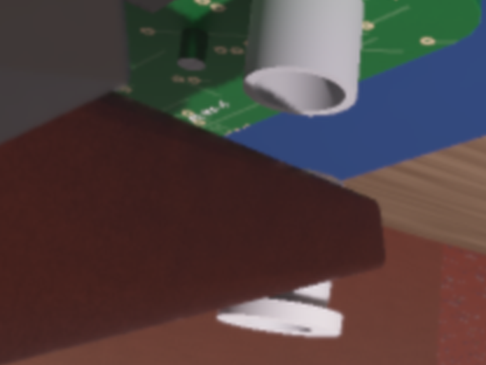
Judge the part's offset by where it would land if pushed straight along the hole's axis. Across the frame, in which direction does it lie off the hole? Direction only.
right
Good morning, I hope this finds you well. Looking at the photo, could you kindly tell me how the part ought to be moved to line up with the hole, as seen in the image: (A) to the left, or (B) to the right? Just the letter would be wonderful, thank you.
A
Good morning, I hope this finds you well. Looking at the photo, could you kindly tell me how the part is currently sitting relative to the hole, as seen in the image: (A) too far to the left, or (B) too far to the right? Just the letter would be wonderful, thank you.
B
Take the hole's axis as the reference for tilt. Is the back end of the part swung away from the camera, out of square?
Yes
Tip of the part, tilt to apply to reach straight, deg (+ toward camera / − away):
-6°
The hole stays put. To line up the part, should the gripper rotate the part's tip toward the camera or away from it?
Rotate the tip 6° away from the camera.
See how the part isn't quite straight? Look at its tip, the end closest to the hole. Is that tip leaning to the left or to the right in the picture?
Right
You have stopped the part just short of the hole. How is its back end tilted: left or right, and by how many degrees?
Left, 3°
